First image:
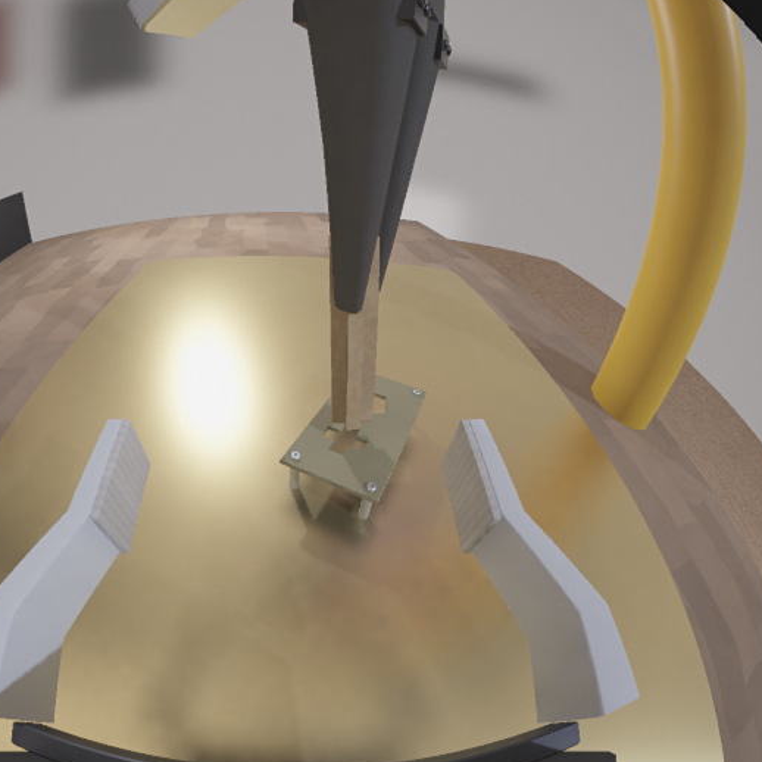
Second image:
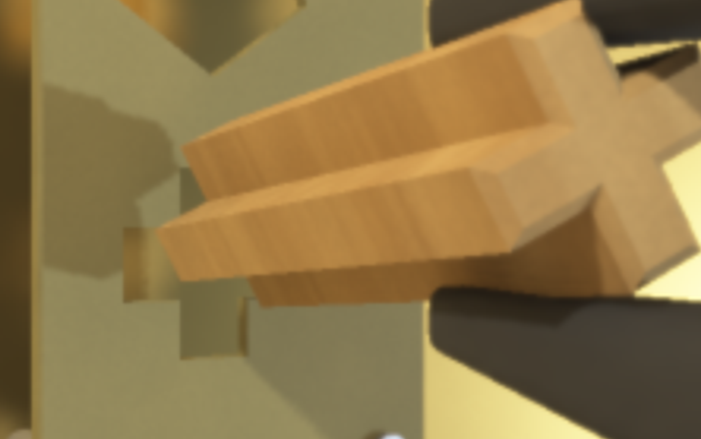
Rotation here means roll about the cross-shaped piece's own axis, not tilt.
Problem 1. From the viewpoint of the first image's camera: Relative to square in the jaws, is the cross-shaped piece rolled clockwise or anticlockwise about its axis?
Anticlockwise
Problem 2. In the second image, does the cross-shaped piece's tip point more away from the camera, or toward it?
Away
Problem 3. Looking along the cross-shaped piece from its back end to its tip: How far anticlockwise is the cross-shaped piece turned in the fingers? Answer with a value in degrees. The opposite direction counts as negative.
26
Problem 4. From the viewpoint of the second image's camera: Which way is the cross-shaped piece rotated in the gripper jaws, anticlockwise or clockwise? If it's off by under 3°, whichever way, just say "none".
Anticlockwise
